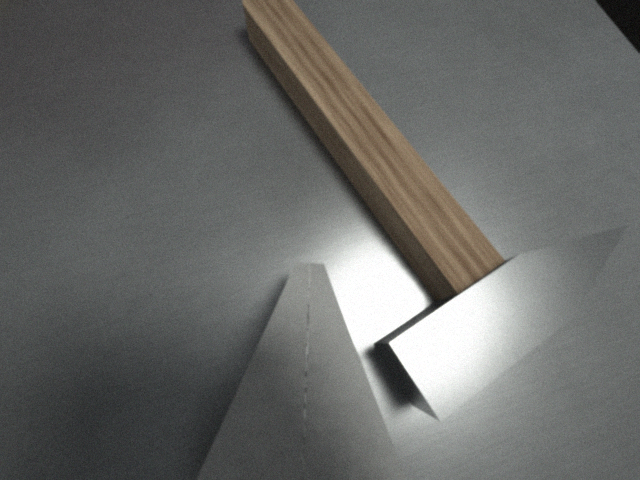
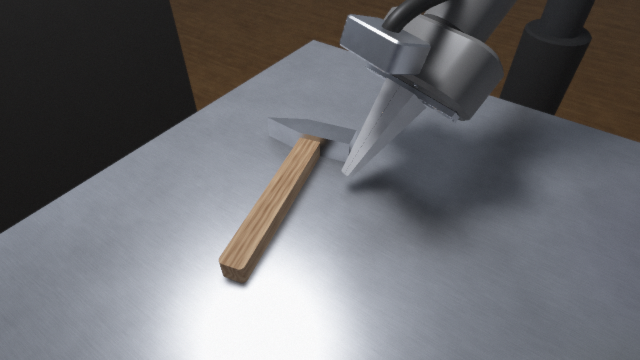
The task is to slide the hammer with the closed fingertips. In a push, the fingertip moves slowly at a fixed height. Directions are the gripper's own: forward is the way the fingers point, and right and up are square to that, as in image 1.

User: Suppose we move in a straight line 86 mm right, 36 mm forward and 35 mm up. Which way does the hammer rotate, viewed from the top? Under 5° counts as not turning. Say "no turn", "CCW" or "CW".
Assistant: CW

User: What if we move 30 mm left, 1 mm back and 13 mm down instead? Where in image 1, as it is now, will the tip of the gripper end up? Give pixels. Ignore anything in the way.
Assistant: [225, 299]

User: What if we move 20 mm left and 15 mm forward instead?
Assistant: [258, 247]

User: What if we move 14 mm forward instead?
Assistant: [310, 250]

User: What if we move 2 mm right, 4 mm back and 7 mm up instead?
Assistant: [316, 259]

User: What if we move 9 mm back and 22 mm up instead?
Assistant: [311, 220]
